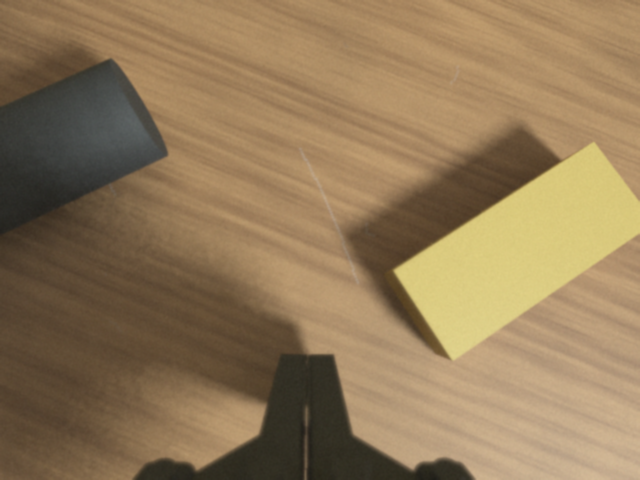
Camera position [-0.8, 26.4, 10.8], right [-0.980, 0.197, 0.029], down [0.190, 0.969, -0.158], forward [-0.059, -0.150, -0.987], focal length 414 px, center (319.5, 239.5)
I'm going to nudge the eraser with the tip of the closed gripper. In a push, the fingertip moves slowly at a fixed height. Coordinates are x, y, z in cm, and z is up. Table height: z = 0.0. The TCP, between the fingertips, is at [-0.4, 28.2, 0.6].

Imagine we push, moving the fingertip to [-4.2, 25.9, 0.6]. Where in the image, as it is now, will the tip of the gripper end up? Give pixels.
[438, 260]

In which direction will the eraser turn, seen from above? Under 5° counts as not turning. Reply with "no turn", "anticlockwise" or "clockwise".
clockwise
